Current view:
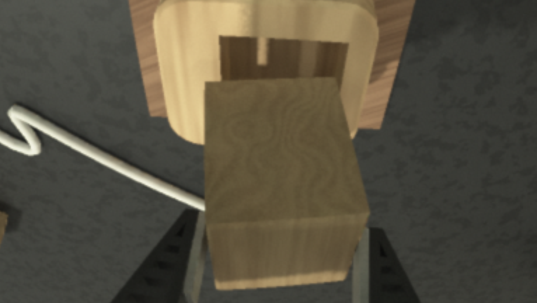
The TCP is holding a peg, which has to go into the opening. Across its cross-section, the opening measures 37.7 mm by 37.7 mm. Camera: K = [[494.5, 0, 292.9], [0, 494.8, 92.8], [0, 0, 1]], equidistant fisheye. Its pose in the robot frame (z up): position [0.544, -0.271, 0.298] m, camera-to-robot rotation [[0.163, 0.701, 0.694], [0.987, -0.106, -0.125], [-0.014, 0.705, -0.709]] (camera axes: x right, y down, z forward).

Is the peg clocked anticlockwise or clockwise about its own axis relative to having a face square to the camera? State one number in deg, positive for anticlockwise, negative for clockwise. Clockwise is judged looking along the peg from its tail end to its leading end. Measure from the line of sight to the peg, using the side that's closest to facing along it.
-6.1
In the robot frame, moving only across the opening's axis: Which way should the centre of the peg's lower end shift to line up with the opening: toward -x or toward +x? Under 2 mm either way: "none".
-x
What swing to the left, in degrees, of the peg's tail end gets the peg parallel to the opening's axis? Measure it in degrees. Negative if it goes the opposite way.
7.8
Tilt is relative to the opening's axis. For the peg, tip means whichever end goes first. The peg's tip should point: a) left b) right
b
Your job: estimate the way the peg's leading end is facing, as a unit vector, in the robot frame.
[-0.03, -0.13, -0.99]
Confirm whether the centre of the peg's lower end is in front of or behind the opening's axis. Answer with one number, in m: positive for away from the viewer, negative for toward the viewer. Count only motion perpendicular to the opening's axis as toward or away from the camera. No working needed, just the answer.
0.0071
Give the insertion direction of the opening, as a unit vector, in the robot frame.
[0.00, 0.00, -1.00]
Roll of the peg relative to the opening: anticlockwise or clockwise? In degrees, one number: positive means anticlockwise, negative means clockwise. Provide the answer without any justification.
0.0
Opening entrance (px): x=280, y=85
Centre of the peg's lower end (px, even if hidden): x=268, y=120
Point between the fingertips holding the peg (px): x=282, y=229
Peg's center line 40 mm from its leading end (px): x=282, y=234
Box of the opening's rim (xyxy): [218, 35, 349, 128]
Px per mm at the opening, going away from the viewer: 2.3
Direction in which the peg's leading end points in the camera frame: [-0.12, -0.70, 0.70]
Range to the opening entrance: 15.4 cm
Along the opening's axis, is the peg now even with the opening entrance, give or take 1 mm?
No
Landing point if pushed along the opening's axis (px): x=269, y=101
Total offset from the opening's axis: 0.0078 m
